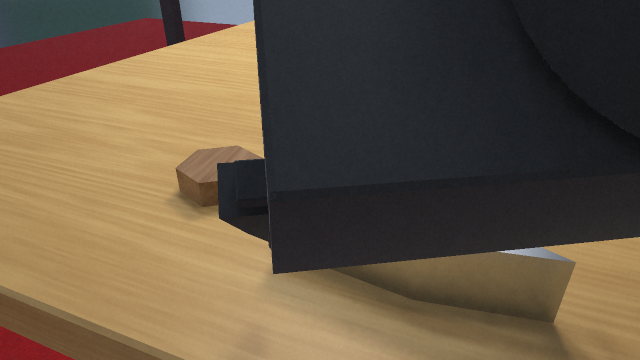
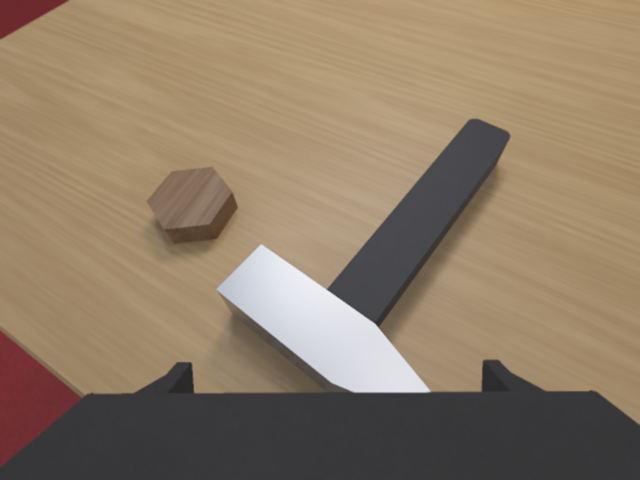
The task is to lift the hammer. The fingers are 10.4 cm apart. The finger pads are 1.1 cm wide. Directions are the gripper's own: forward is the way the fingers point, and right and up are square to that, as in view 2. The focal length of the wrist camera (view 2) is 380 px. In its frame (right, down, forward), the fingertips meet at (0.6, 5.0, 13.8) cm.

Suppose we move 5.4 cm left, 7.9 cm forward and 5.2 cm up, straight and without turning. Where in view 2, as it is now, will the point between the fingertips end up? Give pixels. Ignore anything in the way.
(235, 219)

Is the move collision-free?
No.
